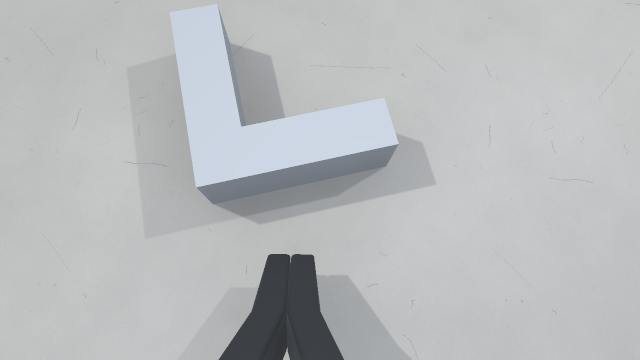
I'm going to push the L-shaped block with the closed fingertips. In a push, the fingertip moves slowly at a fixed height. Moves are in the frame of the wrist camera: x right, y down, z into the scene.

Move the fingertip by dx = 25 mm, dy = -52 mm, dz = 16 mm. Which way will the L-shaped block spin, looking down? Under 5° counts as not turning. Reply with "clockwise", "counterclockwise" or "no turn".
counterclockwise

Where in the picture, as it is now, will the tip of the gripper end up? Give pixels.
(352, 142)

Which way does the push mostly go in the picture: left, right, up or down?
up

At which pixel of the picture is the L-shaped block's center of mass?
(258, 122)

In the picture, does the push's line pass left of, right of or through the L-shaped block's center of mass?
Right of it
